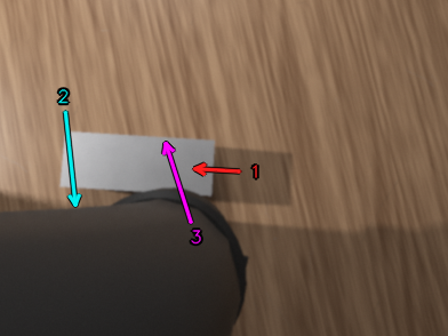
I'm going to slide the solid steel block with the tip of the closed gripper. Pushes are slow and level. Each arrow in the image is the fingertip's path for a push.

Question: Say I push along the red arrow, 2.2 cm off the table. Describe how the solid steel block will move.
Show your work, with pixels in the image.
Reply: The push goes from [239, 171] to [195, 168].
In the image, it goes mostly left.
The center of mass is at [143, 164].
The push's line passes through the center of mass.
Pushing left, through the center of mass, slides it with almost no turn.
Answer: It slides along with almost no turn.
